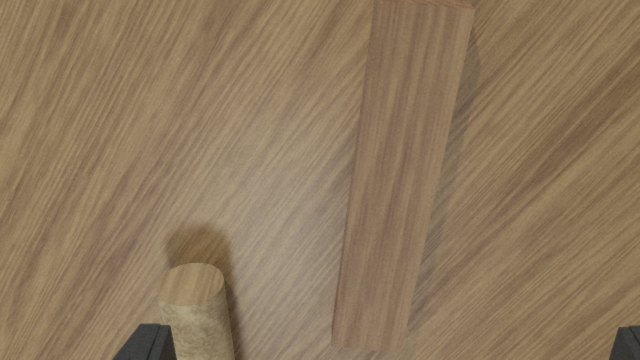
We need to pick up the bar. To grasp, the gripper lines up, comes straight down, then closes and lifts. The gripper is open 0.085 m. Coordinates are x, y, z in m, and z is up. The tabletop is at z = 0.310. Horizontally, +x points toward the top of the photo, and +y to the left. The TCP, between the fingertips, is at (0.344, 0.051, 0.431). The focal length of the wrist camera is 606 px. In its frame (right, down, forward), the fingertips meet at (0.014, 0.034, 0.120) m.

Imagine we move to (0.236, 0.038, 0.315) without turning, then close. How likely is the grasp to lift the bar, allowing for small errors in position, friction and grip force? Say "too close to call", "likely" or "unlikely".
likely

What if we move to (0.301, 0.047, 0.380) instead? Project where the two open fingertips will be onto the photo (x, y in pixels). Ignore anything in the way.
(243, 331) and (522, 332)

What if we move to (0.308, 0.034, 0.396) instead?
(282, 354) and (591, 356)

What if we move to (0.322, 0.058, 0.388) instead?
(195, 293) and (502, 294)

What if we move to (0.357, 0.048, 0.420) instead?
(195, 267) and (618, 268)
